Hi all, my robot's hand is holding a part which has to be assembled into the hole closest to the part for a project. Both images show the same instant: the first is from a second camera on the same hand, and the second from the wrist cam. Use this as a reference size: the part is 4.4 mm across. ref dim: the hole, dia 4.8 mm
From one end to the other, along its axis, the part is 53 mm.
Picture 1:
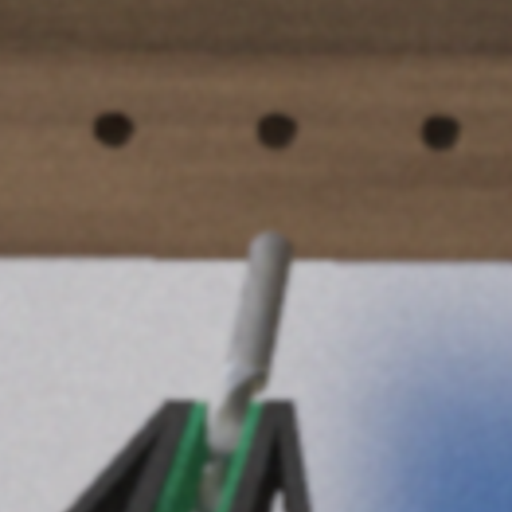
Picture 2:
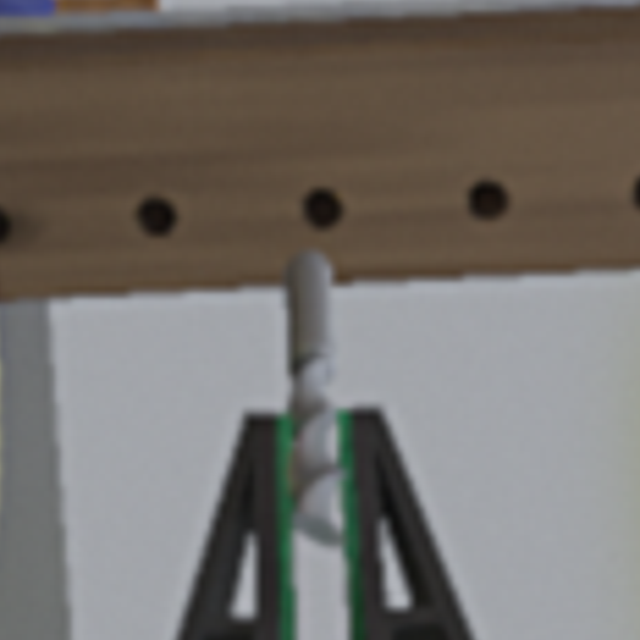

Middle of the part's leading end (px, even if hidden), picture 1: (272, 249)
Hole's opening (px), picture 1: (278, 131)
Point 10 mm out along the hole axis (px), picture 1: (266, 180)
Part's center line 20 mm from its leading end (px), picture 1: (250, 357)
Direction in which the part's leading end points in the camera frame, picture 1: [0.00, -0.40, 0.91]
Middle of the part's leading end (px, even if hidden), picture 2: (307, 270)
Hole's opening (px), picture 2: (321, 209)
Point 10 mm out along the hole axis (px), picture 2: (324, 234)
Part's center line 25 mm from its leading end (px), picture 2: (312, 373)
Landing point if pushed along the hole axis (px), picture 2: (300, 209)
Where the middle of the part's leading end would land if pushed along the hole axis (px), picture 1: (298, 133)
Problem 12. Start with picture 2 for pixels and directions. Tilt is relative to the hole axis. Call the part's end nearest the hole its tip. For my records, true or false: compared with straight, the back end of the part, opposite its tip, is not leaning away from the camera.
False
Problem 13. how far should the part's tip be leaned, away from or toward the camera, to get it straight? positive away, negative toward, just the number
+4°
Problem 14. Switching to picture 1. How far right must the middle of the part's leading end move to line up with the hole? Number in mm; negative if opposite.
-2
